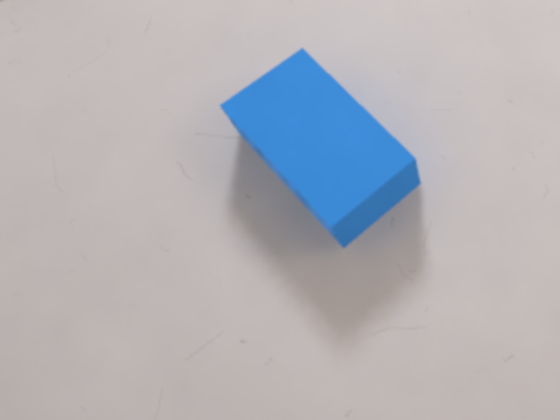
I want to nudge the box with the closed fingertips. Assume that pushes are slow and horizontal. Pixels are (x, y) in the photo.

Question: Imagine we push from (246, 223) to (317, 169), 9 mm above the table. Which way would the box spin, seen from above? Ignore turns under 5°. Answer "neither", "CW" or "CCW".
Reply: CCW
